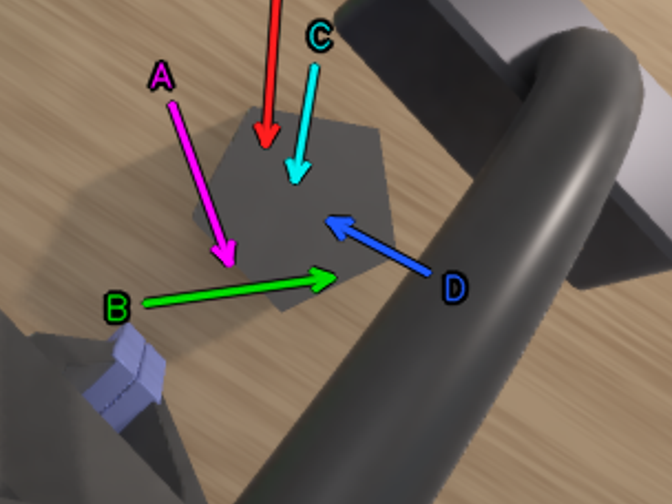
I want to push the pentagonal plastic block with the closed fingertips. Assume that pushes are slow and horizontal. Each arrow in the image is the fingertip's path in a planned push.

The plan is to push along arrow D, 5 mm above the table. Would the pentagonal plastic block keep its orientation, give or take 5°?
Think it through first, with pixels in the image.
The push goes from [427, 272] to [330, 220].
In the image, it goes mostly left.
The center of mass is at [295, 201].
The push's line passes through the center of mass.
Pushing left, through the center of mass, slides it with almost no turn.
Answer: Yes
